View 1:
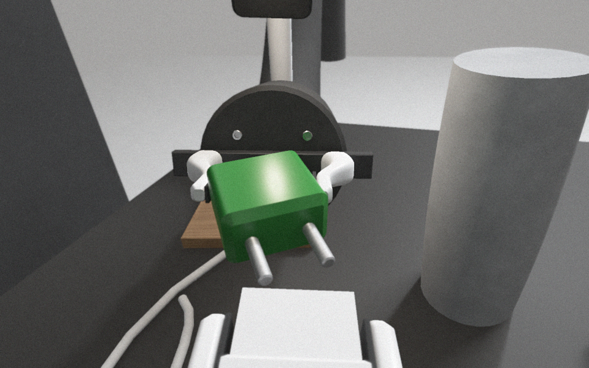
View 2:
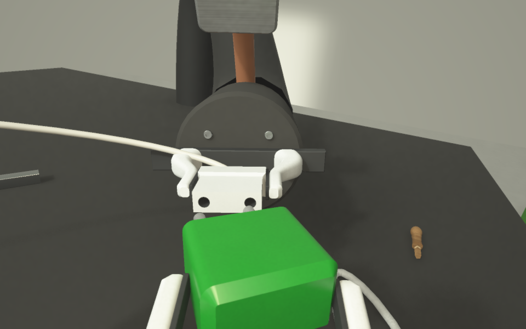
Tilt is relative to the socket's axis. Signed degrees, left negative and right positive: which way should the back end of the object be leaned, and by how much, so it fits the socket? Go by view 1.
+22°
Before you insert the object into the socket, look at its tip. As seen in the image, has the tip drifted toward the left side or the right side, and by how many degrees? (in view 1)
The right side, 22 degrees
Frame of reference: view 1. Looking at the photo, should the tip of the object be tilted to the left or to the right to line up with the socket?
To the left.
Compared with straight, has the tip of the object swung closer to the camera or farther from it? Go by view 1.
closer
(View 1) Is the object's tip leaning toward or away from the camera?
It's leaning toward the camera.
